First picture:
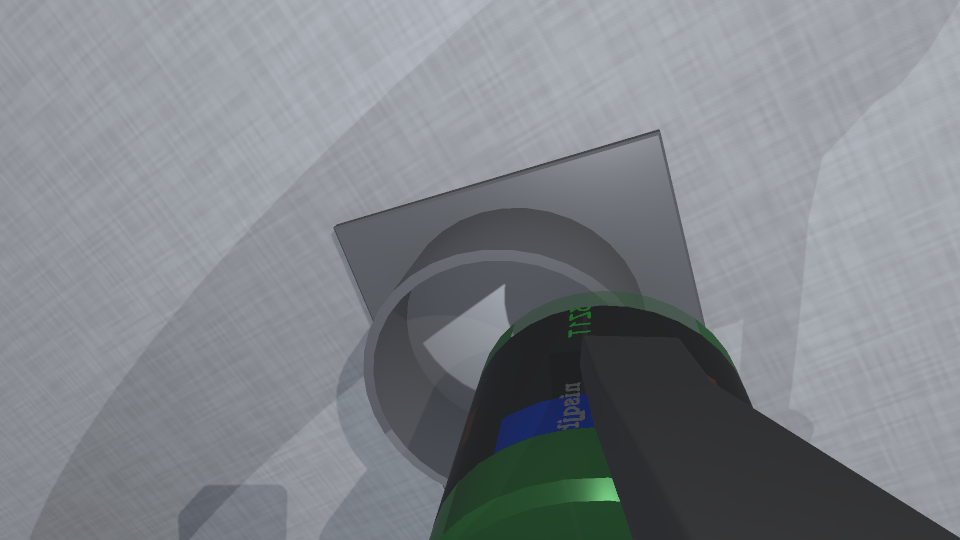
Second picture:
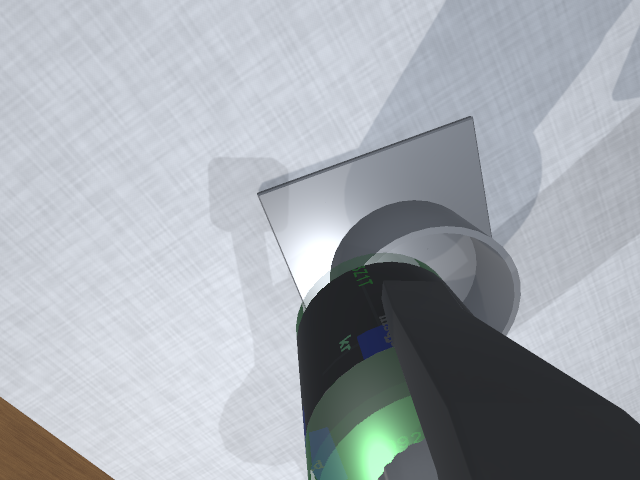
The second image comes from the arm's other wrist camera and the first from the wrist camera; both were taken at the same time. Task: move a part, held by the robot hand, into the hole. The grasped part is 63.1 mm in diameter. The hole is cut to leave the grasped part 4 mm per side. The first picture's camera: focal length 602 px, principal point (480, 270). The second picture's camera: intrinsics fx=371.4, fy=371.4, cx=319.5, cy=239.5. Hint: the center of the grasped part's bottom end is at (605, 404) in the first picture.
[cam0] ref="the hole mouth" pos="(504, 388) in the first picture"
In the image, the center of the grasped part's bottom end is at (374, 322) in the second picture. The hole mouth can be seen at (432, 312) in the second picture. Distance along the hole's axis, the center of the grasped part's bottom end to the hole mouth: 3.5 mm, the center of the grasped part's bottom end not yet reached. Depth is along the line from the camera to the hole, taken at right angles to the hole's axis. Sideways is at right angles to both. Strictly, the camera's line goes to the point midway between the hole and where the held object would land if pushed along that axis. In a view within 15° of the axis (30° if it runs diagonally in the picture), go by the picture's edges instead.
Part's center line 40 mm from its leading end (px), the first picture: (610, 527)
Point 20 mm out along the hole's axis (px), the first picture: (493, 436)
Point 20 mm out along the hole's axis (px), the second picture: (453, 343)
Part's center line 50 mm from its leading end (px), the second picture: (417, 426)
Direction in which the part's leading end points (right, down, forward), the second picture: [-0.11, -0.38, 0.92]
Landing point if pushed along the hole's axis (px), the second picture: (372, 317)
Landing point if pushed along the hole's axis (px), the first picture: (605, 396)
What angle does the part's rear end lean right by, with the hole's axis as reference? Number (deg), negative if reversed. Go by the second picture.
0.0
